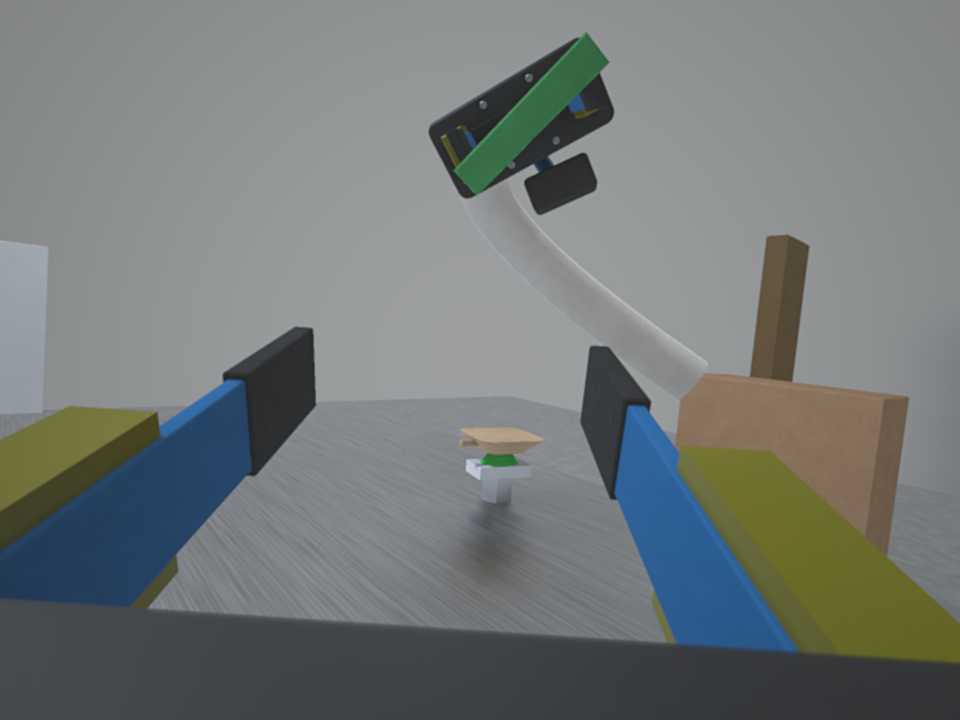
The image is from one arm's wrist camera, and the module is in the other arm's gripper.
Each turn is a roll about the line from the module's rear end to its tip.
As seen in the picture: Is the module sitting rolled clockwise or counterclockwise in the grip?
counterclockwise
